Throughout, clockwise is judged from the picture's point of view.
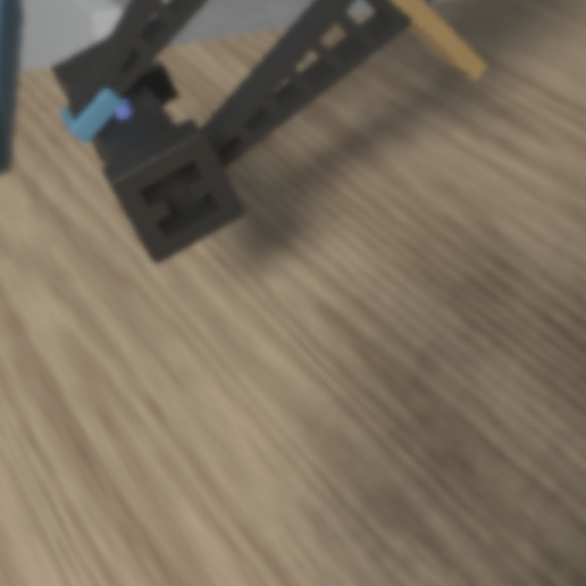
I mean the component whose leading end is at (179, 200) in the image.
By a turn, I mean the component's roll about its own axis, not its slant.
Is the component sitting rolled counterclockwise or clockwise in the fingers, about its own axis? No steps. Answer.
clockwise
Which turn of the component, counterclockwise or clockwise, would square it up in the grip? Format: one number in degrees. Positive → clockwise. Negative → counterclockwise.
-21
